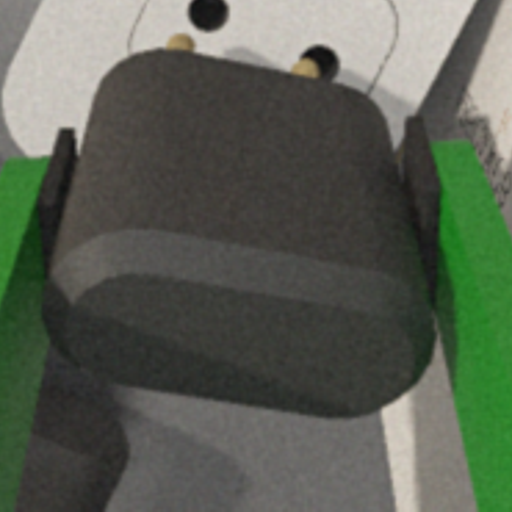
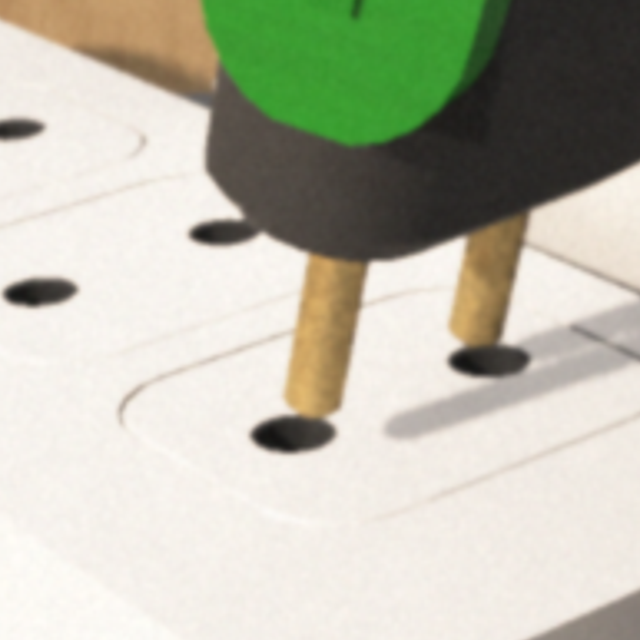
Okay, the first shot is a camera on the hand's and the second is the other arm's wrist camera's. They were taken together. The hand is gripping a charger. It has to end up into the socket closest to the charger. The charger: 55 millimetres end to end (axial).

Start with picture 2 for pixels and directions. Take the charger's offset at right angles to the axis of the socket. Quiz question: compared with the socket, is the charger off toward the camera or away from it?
Toward it
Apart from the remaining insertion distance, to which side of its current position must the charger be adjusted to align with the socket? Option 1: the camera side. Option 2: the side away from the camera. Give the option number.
2
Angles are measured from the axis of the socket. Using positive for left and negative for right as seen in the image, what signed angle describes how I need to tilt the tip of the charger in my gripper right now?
-11°
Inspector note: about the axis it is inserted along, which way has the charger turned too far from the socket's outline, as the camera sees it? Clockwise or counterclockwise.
counterclockwise
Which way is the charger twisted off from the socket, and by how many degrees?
Counterclockwise, 11°
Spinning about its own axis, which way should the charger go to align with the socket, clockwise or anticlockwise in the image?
It should go clockwise.
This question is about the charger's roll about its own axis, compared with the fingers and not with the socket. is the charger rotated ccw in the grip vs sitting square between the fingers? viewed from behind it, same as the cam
no
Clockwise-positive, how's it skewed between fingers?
+16°
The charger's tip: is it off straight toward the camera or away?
Away, by 4°.
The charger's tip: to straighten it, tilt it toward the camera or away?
Toward, by 4°.
